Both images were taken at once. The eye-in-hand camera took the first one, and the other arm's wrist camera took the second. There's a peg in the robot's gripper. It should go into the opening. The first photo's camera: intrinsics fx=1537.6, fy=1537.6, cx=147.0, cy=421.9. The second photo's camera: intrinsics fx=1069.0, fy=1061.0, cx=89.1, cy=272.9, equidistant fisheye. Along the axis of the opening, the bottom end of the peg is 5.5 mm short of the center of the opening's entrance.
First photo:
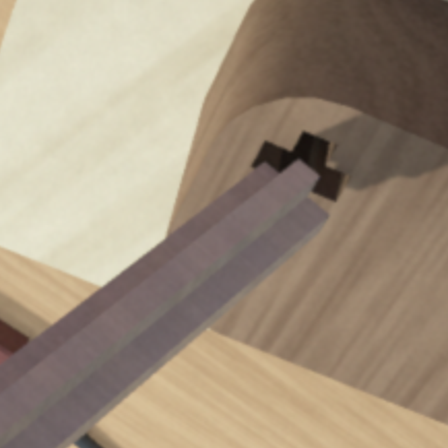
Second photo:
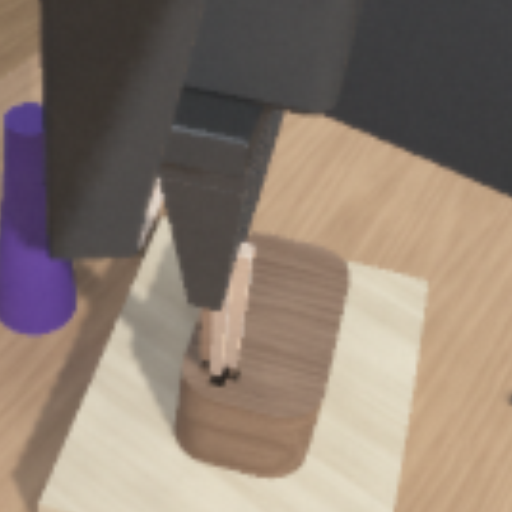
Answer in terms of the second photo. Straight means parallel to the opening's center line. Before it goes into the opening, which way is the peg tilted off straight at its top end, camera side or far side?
Camera side
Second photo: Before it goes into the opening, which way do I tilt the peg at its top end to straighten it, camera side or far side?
Far side
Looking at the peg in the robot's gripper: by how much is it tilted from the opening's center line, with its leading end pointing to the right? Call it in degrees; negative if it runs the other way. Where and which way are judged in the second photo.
1.1
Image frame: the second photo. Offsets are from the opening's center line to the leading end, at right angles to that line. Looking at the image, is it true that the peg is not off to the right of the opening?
Yes
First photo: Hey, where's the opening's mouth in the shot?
(300, 171)
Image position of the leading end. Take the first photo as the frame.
(293, 196)
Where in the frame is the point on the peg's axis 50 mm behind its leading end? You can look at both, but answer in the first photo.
(3, 431)
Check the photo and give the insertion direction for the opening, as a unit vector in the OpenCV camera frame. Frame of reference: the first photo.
[0.19, -0.73, 0.66]
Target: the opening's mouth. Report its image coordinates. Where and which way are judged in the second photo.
(220, 371)
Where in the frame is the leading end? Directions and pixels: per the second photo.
(219, 358)
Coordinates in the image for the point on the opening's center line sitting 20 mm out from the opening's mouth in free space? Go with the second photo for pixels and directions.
(228, 320)
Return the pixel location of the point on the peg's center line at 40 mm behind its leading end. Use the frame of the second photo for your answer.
(223, 311)
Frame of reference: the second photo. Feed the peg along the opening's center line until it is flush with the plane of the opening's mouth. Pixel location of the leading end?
(217, 371)
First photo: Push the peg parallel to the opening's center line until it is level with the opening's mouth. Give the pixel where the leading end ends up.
(299, 165)
